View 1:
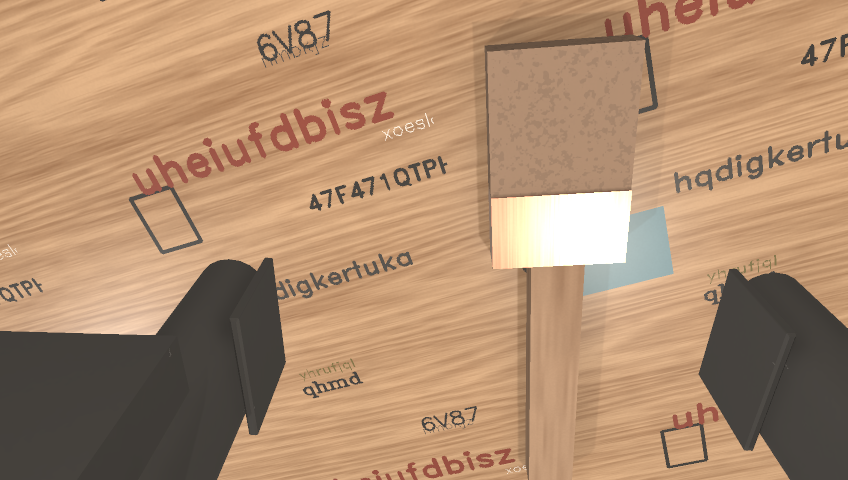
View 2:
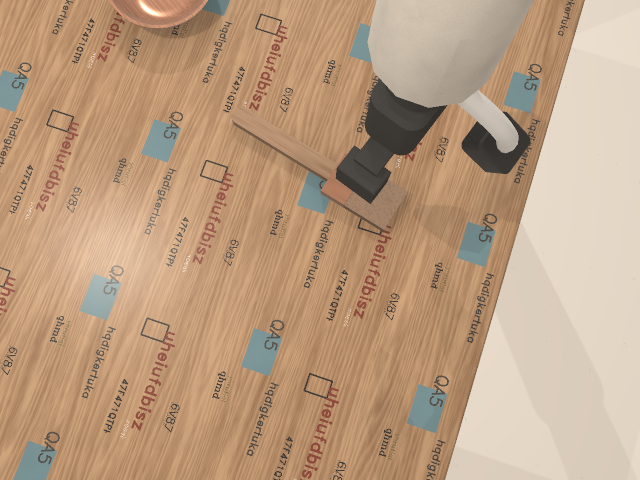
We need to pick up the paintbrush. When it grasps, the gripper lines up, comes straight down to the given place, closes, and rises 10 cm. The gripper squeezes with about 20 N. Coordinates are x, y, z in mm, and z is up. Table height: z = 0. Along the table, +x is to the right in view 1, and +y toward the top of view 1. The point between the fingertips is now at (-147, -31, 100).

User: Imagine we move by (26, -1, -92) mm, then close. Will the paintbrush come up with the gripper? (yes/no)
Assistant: yes
